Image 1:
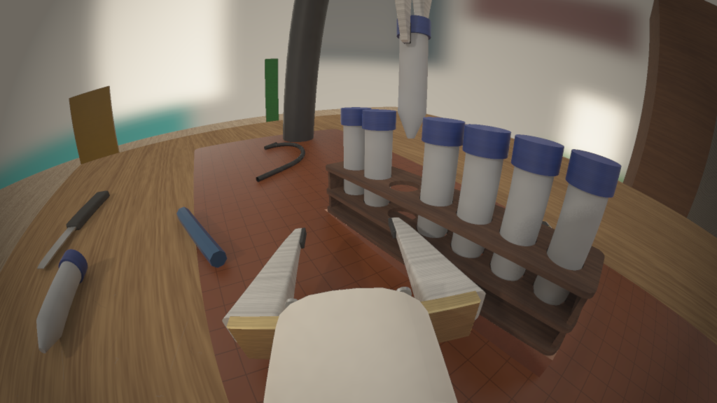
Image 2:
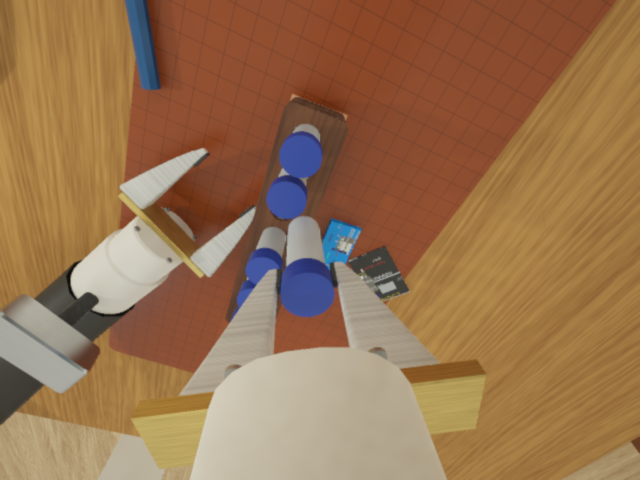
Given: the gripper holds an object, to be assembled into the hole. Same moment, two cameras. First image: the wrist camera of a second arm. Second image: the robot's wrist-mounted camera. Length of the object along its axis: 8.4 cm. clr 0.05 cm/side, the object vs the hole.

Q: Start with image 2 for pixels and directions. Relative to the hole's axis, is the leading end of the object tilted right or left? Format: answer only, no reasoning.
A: Left
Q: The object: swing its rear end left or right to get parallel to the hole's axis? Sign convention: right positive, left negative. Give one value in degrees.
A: -5
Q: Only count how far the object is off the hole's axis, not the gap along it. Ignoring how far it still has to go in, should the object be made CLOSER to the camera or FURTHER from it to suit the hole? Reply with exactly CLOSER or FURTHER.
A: FURTHER
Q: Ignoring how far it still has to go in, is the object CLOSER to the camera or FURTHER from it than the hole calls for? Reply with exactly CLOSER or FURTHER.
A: CLOSER
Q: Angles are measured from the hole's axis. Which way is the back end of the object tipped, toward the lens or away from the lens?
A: Toward the lens
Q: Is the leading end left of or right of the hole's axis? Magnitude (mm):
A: Right, 15.4 mm
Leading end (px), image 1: [410, 138]
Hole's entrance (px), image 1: [404, 185]
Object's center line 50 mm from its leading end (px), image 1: [413, 66]
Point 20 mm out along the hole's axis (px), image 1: [406, 156]
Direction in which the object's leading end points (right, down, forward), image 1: [-0.02, 0.95, 0.31]
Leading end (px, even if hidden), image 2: [303, 219]
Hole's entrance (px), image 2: [283, 208]
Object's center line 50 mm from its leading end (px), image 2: [305, 256]
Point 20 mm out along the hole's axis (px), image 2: [279, 220]
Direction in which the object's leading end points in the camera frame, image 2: [-0.07, -0.44, 0.89]
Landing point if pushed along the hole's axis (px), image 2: [305, 203]
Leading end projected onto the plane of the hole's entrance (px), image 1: [408, 177]
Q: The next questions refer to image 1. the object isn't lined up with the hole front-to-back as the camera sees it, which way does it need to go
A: forward, toward the camera
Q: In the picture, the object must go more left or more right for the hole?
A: More left
